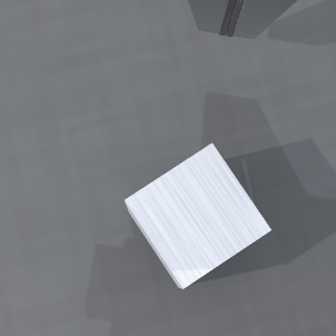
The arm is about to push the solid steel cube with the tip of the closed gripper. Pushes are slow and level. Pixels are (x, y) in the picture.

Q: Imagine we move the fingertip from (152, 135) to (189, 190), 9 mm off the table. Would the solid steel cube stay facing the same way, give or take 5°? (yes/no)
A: no

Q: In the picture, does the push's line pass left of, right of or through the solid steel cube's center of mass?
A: Right of it

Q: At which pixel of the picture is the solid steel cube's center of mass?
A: (193, 220)

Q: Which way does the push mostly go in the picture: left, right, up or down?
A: down
